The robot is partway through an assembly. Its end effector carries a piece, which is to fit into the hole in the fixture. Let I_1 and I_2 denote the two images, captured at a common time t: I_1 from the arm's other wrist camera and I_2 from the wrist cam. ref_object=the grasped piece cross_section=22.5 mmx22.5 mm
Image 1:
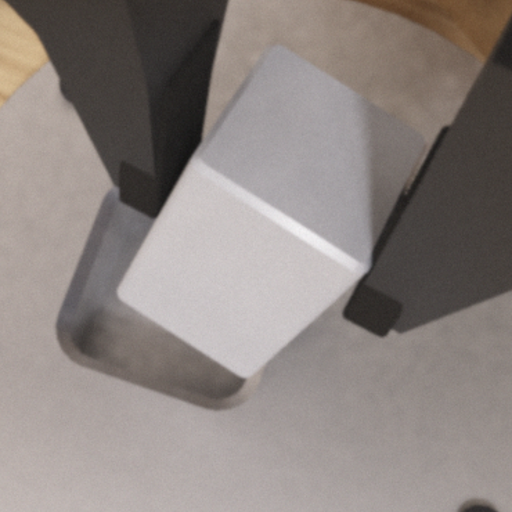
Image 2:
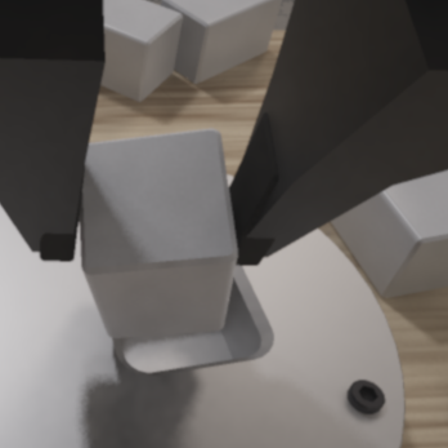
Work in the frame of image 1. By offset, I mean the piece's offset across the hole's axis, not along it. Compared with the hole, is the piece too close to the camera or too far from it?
Too close
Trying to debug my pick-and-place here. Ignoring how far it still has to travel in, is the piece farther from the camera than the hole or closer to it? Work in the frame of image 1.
Closer
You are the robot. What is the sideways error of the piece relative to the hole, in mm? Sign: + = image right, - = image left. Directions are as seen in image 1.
+5.5 mm
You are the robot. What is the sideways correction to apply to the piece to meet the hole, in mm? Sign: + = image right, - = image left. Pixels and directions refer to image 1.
-5.5 mm
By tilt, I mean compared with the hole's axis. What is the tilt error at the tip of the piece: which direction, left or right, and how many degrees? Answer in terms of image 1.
Left, 18°
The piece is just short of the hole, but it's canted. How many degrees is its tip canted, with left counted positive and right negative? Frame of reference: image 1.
+18°
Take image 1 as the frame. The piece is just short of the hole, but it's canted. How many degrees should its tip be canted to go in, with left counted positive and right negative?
-18°
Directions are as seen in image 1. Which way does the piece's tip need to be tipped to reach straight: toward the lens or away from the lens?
Away from the lens, by 10°.
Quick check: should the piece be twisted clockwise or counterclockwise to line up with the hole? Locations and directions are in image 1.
counterclockwise
